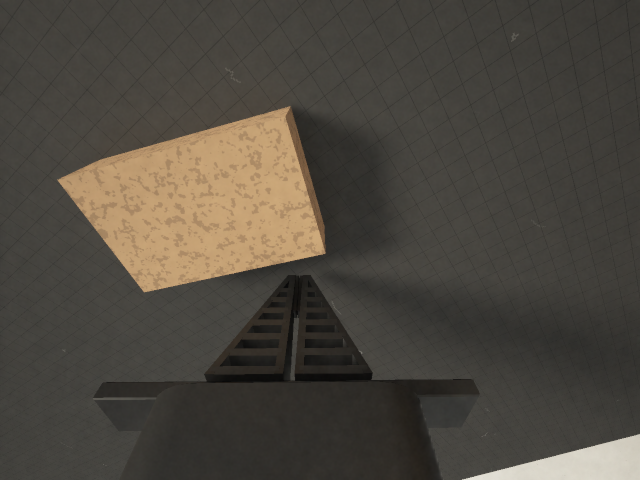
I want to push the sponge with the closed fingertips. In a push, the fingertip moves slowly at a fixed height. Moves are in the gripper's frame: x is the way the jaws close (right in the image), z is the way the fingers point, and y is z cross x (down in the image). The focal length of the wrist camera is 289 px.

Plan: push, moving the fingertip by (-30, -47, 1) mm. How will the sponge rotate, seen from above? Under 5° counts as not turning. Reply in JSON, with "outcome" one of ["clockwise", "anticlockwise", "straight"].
{"outcome": "anticlockwise"}
